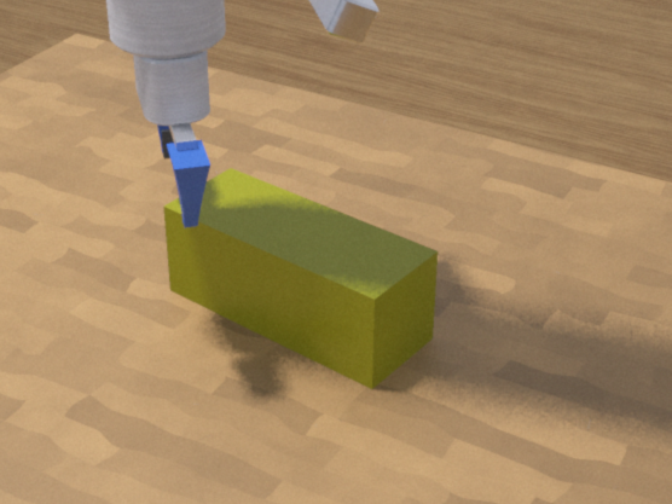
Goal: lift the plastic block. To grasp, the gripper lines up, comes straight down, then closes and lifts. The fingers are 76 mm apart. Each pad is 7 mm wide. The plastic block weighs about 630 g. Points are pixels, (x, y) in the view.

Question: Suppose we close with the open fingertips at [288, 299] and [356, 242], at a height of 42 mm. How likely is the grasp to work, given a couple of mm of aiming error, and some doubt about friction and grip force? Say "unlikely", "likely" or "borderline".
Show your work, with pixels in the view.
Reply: Way in: clear.
The fingers overlap it by 23 mm from their tips.
Width at the pads: 64 mm
Once gripped, the pads press on it about 5° from head-on.
Weight: about 630 g
Center of mass: [297, 271], 21 mm horizontally from the middle of where it's gripped
The pads can hold that.
Answer: likely
